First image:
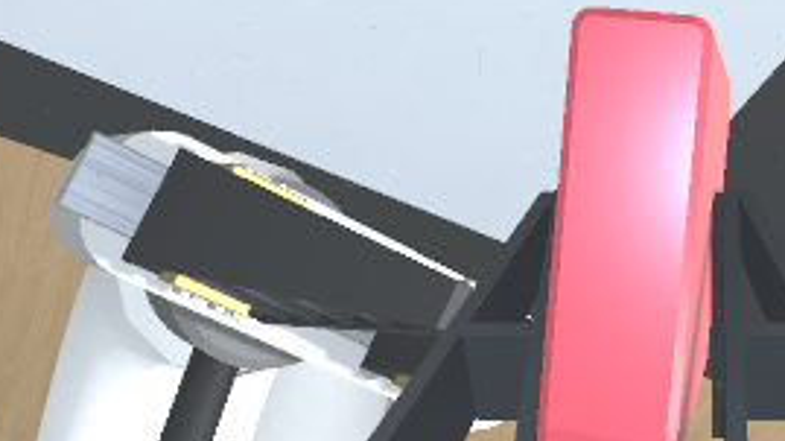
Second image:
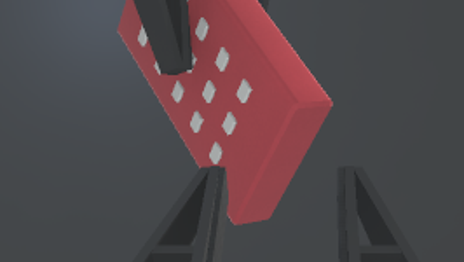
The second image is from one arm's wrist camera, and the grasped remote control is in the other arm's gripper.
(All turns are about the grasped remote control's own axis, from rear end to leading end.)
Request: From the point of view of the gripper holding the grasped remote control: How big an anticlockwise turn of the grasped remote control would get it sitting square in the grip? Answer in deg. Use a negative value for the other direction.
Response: 5
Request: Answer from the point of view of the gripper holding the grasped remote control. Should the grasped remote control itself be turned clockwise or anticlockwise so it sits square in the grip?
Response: Anticlockwise
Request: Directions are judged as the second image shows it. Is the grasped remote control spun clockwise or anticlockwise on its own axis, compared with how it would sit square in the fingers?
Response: Anticlockwise
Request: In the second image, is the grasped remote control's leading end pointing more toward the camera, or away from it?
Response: Toward
